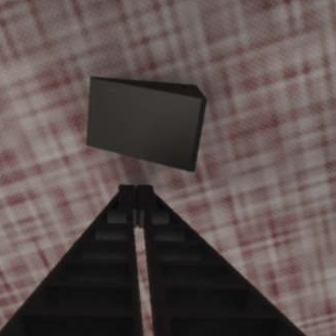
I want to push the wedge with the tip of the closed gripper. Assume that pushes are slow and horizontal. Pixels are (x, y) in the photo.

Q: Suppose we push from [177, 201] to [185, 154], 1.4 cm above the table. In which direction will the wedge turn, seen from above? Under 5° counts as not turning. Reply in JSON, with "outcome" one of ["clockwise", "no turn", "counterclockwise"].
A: {"outcome": "counterclockwise"}

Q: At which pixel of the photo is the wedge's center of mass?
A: [154, 121]
